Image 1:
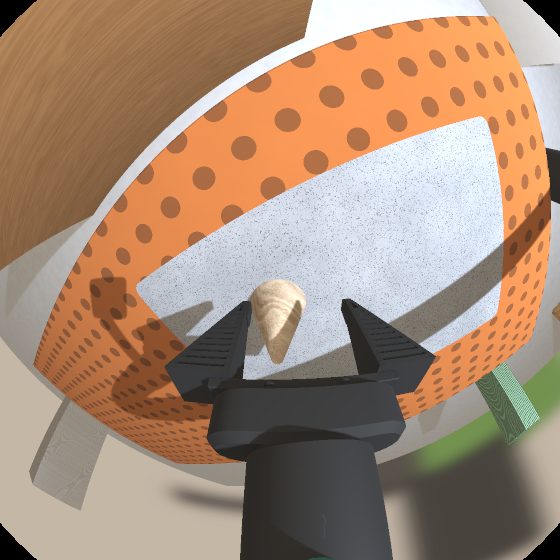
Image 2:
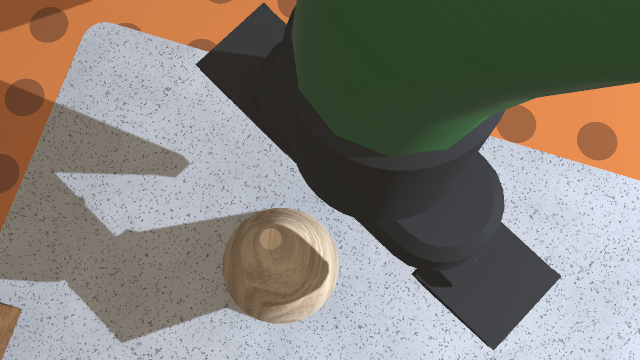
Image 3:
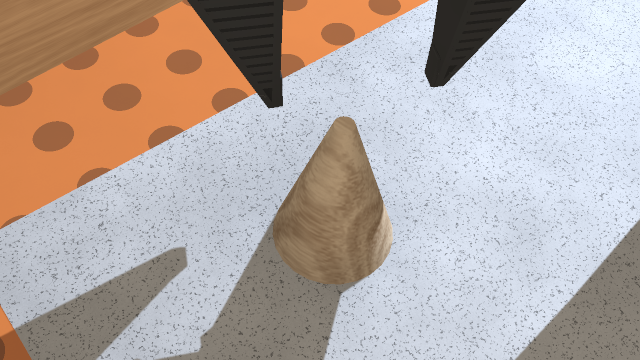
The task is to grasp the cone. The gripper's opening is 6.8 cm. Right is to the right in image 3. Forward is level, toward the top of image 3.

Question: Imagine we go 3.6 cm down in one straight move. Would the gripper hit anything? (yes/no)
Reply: no
